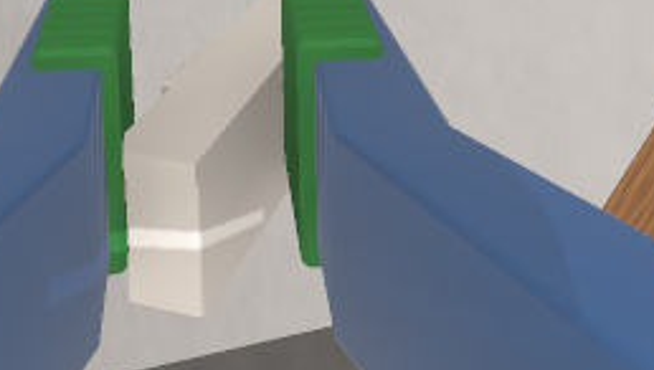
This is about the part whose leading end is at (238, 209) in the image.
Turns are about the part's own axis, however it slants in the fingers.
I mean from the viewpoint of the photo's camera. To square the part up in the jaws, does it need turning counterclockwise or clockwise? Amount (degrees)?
counterclockwise, 24°
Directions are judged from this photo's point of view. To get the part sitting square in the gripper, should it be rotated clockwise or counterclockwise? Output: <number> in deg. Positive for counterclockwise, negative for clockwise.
24
